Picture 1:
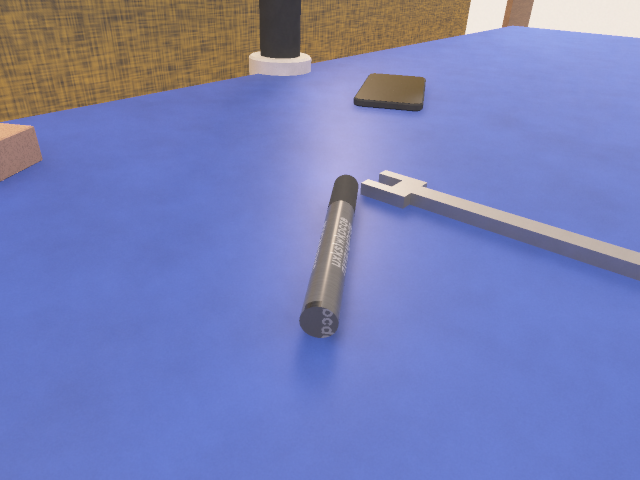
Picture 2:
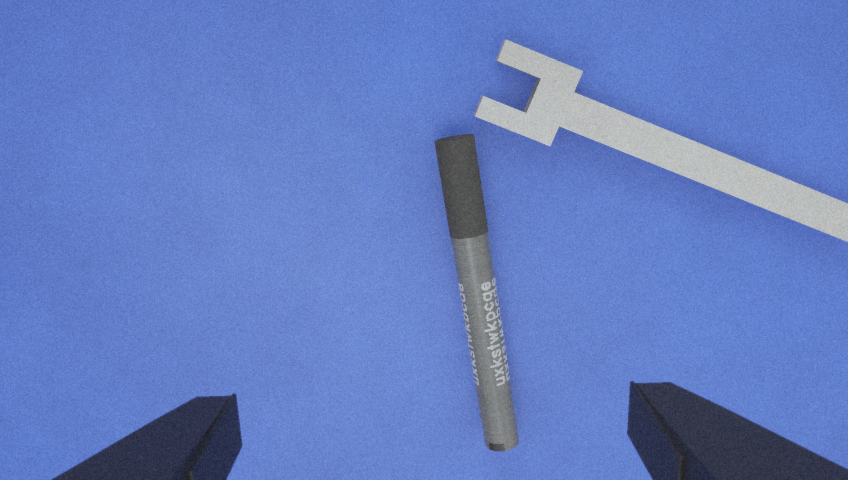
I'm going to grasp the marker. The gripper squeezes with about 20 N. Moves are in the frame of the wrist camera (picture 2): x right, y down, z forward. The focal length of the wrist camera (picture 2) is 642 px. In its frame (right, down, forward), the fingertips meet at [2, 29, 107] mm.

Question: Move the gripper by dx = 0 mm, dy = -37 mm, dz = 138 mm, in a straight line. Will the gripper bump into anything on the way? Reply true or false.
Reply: false

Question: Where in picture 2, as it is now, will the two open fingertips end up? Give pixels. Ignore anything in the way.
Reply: [342, 221] and [512, 215]

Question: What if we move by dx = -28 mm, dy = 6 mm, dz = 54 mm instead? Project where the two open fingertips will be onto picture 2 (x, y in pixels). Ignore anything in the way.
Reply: [190, 381] and [449, 373]
